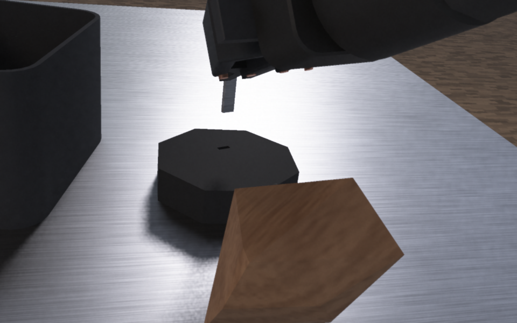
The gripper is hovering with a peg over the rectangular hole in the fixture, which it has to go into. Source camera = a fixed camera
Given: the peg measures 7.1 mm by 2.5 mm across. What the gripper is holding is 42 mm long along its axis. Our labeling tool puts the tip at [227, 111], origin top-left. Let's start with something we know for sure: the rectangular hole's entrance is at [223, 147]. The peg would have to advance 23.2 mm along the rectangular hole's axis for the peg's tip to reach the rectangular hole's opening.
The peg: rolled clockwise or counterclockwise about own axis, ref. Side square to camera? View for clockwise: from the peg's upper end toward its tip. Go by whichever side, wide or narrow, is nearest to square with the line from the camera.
Counterclockwise

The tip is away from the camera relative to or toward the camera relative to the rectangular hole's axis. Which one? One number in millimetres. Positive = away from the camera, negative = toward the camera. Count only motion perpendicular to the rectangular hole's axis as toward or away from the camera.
-2.7

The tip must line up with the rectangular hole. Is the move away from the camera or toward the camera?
Away

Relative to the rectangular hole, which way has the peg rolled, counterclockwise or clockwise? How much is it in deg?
Hard to tell from this view: somewhere between 29.0 degrees clockwise and 7.0 degrees counterclockwise. A closer look or another angle would help.

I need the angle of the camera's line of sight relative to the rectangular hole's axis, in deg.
64.6

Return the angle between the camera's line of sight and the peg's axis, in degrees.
68.6

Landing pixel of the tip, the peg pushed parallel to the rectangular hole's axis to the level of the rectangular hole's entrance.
[223, 149]

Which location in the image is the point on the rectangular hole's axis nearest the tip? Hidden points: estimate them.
[227, 109]
